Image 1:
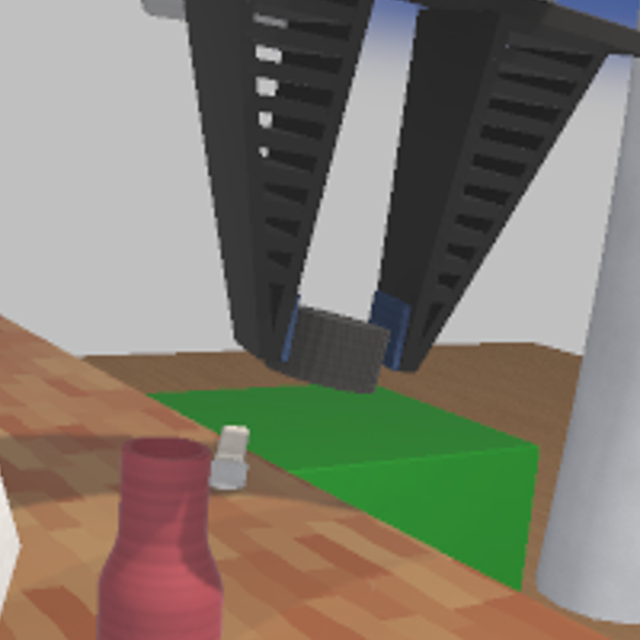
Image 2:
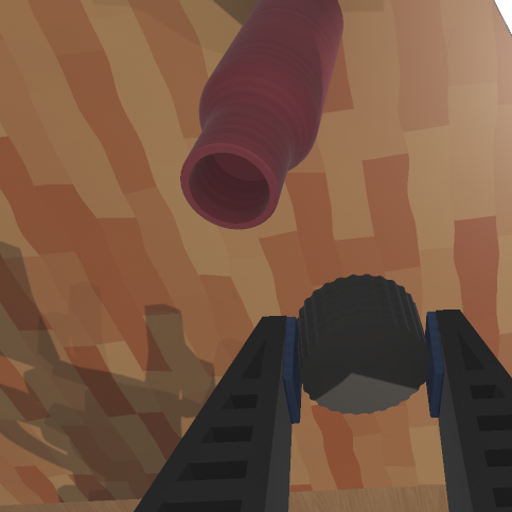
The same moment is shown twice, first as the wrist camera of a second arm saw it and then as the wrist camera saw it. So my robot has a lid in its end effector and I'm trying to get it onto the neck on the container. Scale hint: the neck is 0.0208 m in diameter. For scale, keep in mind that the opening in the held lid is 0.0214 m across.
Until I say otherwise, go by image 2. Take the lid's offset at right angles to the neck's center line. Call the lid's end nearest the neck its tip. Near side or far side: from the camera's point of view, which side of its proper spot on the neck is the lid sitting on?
Far side
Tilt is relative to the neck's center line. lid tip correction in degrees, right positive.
10.3
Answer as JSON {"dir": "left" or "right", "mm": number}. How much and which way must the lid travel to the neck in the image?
{"dir": "left", "mm": 32.1}
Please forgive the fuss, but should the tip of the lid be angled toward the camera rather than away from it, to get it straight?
Yes
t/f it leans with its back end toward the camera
true
